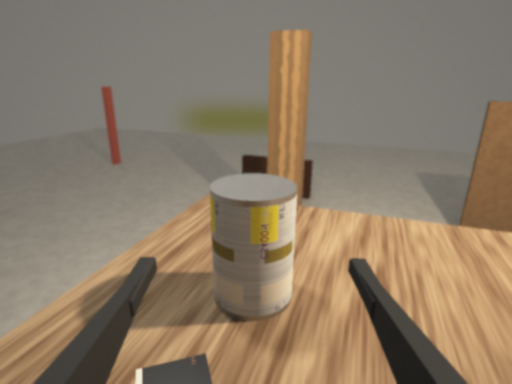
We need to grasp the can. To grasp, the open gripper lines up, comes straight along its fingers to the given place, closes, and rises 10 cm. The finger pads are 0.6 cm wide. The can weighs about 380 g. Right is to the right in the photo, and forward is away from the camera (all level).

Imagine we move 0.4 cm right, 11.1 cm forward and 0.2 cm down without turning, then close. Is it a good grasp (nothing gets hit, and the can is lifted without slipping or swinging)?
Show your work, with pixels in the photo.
Open fingertips: [200, 194] and [318, 195]
Their height above the table: 10.3 cm
Way in: clear.
The fingers overlap it by 3.1 cm from their tips.
Width at the pads: 7.2 cm
Once gripped, the pads press on it about 10° from head-on.
Weight: about 380 g
Center of mass: [253, 243]
The pads can hold that.
Answer: Yes
